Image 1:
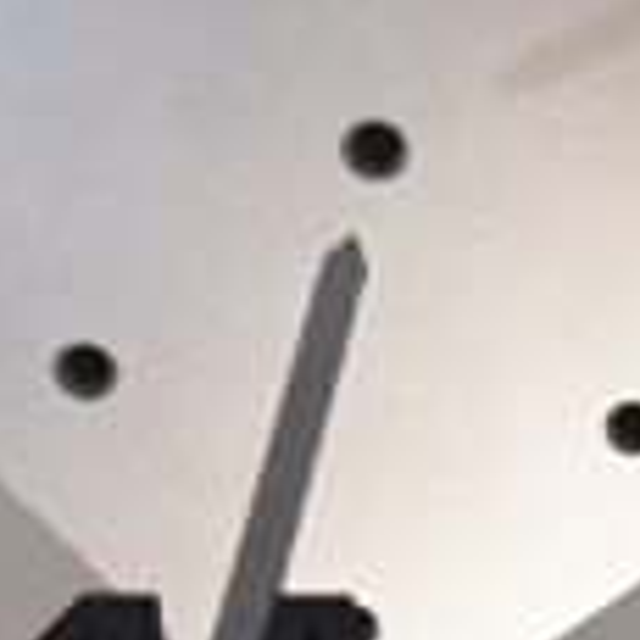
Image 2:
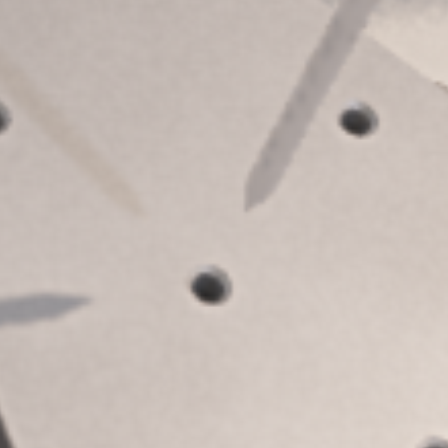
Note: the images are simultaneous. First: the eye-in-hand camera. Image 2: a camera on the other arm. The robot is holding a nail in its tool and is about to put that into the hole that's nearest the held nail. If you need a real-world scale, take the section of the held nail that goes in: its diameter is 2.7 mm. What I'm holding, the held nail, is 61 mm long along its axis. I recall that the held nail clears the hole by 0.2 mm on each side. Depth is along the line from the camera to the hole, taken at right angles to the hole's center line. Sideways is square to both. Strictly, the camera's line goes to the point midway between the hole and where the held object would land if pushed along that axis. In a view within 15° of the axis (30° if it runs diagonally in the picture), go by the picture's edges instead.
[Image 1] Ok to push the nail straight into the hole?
Yes. It's lined up and straight, so guide it straight in.
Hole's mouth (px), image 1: (375, 150)
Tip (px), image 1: (353, 236)
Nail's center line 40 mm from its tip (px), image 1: (250, 603)
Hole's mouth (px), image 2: (209, 284)
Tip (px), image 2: (246, 210)
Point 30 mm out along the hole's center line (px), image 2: (308, 95)
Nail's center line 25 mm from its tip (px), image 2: (339, 38)
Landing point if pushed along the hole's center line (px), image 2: (209, 283)
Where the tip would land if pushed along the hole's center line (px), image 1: (378, 150)
